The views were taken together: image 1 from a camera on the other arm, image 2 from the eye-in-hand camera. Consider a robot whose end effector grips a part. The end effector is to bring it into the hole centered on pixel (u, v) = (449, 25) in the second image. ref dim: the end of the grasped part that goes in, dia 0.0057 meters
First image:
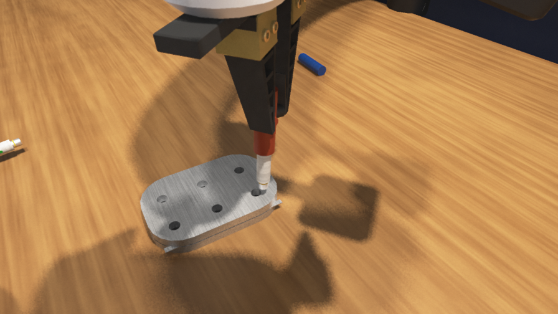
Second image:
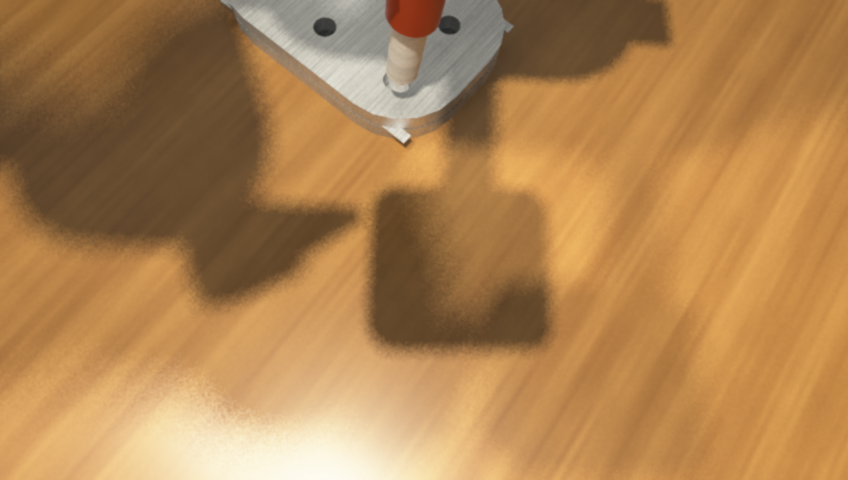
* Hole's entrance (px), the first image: [239, 170]
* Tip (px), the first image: [263, 186]
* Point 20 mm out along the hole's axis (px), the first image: [236, 145]
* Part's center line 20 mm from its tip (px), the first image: [263, 159]
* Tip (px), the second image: [399, 83]
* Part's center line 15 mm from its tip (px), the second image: [406, 47]
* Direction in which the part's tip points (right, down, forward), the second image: [-0.15, 0.26, 0.95]
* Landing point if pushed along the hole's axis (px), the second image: [399, 94]
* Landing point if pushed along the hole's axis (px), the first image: [263, 193]
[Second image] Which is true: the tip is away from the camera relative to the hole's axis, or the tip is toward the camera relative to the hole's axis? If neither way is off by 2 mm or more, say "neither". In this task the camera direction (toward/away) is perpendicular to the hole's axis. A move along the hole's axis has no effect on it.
Toward
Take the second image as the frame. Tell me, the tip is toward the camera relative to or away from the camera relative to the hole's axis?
Toward
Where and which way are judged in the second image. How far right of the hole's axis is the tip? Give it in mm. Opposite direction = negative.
-11.9
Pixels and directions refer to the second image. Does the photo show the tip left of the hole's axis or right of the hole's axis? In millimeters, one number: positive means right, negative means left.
-11.9
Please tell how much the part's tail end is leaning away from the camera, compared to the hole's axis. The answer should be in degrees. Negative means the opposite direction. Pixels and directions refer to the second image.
-1
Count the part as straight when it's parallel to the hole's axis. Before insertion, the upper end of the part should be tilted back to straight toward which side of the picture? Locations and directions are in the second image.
Left
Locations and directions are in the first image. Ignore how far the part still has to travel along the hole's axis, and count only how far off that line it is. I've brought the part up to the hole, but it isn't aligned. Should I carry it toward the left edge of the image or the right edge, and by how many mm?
The left edge, 14.1 mm
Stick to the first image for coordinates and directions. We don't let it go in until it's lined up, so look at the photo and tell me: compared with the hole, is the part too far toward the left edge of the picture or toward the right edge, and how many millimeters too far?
Toward the right edge, 14.1 mm
